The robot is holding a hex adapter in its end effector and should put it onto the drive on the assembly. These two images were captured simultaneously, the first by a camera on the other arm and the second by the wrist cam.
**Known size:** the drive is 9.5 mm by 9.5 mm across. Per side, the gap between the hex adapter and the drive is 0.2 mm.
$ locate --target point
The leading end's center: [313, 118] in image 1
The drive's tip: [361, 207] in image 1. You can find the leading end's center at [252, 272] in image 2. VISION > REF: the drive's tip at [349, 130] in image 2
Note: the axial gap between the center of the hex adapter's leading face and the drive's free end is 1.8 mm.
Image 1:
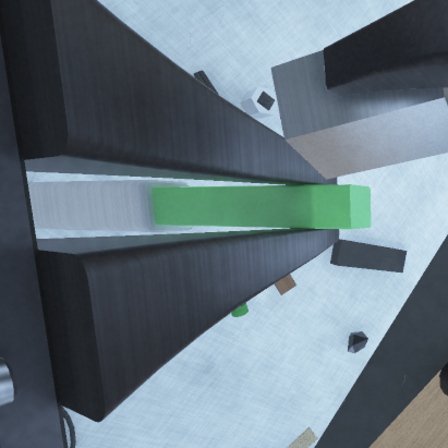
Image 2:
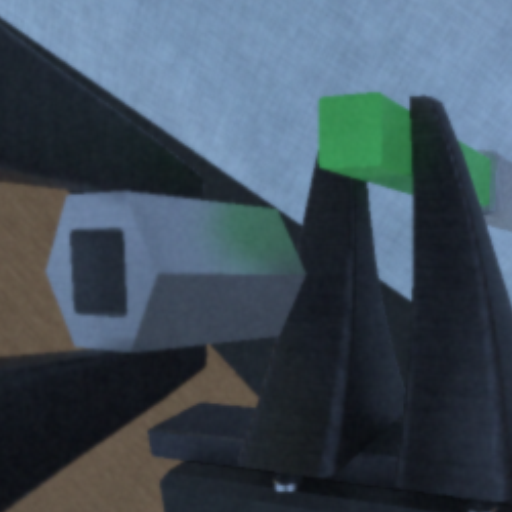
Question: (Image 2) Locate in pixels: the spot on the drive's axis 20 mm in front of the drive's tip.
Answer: [266, 94]
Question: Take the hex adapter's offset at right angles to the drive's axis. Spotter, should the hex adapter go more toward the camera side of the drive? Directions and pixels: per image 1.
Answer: No
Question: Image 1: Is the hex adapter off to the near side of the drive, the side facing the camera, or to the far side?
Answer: near
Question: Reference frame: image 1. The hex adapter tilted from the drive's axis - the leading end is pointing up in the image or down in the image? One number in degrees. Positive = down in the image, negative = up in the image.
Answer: +10
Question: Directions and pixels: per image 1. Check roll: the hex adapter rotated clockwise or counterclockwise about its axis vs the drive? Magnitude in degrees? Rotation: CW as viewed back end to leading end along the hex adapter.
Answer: 0°
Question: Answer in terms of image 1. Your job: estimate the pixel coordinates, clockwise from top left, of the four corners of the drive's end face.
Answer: [349, 184], [370, 186], [371, 227], [351, 229]
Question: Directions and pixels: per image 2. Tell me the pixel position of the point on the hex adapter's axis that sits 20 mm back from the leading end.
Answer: [132, 272]
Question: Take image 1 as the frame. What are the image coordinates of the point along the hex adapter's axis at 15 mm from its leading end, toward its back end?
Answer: [395, 95]
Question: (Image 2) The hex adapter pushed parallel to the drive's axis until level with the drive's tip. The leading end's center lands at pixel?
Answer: [260, 273]
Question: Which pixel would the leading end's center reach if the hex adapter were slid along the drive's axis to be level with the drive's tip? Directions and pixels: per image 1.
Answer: [303, 119]
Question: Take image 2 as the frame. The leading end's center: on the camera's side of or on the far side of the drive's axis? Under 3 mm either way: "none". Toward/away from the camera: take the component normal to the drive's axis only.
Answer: Far side
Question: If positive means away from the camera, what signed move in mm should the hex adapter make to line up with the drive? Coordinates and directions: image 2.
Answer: -10.8 mm
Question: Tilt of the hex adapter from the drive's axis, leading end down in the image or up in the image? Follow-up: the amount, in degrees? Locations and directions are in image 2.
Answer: Up, 2°
